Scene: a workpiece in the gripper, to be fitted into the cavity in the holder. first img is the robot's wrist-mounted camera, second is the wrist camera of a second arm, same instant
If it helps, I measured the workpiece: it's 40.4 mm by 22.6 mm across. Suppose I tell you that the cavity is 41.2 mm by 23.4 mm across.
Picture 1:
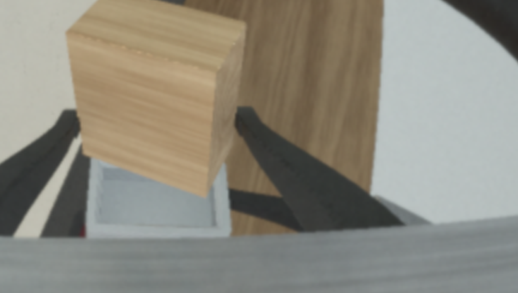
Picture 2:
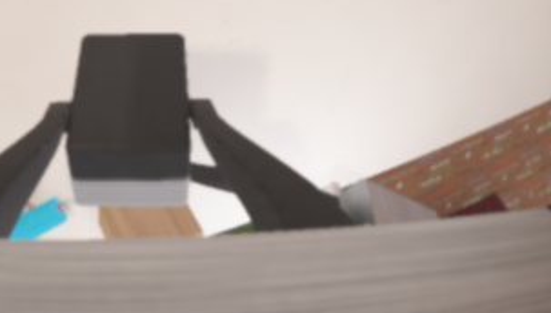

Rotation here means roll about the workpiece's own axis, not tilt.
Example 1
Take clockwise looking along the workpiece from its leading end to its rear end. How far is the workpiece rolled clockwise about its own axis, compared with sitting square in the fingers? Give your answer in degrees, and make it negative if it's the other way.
-25.6

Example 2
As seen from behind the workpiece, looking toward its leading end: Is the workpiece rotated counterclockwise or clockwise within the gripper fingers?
Clockwise

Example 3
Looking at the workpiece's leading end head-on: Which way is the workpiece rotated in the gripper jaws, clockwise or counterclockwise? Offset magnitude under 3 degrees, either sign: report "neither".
Counterclockwise
